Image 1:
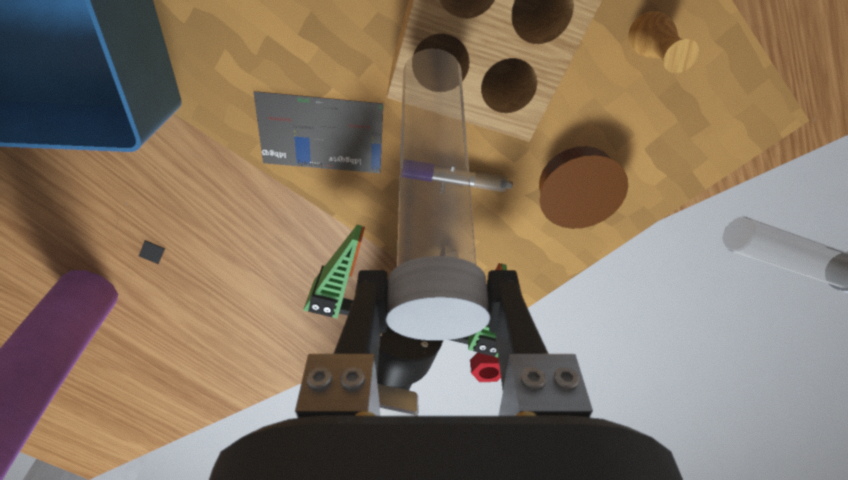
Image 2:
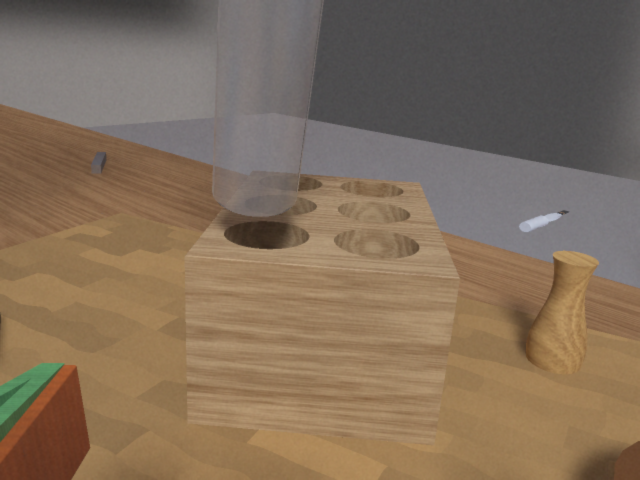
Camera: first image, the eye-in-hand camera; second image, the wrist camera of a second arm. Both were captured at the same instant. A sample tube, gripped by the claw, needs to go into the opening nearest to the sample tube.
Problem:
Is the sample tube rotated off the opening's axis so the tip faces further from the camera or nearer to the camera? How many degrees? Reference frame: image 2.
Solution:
17° further
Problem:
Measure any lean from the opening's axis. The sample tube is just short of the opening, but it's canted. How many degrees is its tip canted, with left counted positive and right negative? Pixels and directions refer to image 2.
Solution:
+3°
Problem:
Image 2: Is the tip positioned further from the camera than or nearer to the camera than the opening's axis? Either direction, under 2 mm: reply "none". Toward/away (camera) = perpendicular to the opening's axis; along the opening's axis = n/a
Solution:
none
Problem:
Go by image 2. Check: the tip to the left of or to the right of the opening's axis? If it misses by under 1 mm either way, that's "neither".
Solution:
Left
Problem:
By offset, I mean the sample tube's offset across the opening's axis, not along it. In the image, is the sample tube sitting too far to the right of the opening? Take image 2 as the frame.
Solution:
No
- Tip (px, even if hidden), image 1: [432, 73]
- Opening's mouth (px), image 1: [440, 63]
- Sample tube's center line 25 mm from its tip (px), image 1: [432, 108]
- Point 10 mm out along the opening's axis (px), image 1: [441, 70]
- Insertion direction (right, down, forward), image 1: [0.00, -0.63, 0.78]
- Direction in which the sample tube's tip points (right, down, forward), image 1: [-0.01, -0.83, 0.56]
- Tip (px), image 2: [254, 195]
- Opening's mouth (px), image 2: [267, 234]
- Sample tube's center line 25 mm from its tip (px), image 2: [260, 127]
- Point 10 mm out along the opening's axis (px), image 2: [267, 206]
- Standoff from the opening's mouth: 14.0 mm
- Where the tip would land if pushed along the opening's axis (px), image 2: [253, 234]
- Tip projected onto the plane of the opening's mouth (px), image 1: [431, 63]
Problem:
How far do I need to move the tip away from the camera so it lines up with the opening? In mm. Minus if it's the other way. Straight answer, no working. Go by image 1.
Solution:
0.4
